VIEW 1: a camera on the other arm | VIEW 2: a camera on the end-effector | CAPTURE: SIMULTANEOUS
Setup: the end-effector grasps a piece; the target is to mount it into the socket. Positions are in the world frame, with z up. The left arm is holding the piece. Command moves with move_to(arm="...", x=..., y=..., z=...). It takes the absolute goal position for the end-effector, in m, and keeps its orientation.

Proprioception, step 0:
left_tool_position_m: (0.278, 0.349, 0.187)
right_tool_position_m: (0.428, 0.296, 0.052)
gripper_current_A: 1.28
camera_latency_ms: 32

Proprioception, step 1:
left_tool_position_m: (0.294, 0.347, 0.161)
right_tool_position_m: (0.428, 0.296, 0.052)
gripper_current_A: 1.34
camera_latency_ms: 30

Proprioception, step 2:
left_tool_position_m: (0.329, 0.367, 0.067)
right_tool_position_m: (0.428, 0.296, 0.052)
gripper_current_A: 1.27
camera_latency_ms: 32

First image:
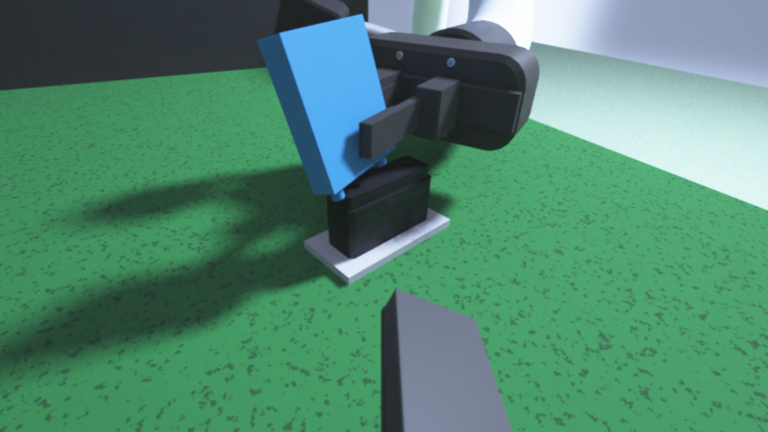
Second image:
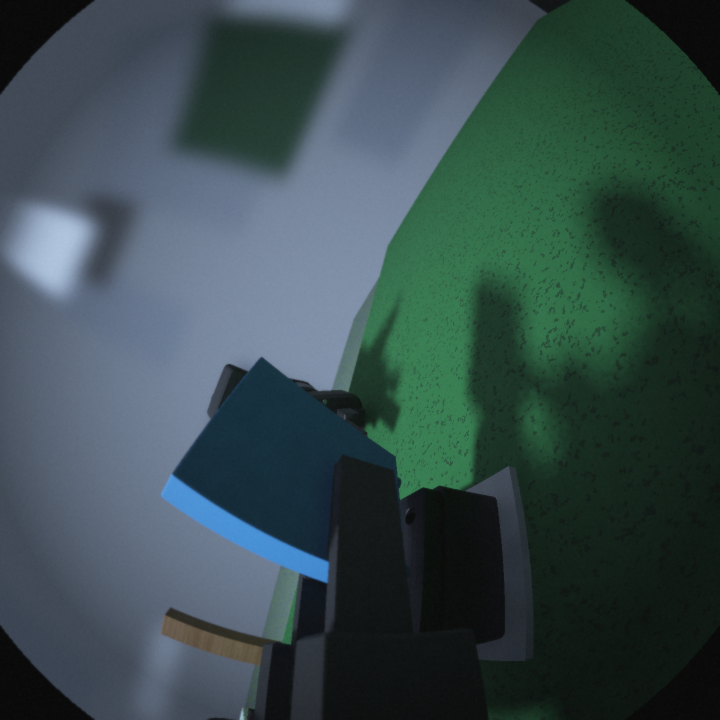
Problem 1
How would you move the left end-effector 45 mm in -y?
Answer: move_to(arm="left", x=0.329, y=0.322, z=0.067)
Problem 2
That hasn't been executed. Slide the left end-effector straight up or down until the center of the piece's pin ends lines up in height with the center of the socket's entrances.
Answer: move_to(arm="left", x=0.329, y=0.367, z=0.064)
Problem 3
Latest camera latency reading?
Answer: 32 ms
